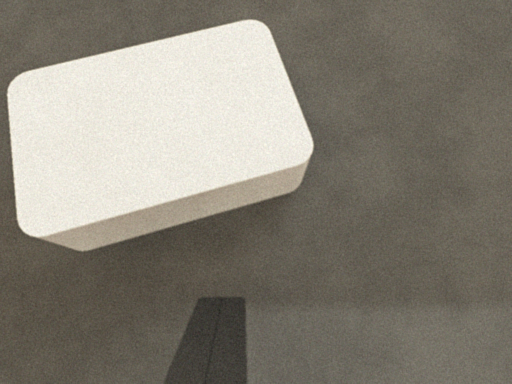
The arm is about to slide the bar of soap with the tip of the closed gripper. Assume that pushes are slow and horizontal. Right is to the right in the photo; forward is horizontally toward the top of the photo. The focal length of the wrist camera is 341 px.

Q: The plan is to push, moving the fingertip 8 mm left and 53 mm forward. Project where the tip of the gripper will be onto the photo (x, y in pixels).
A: (206, 145)

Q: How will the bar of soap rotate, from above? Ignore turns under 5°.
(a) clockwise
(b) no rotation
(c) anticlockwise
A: c
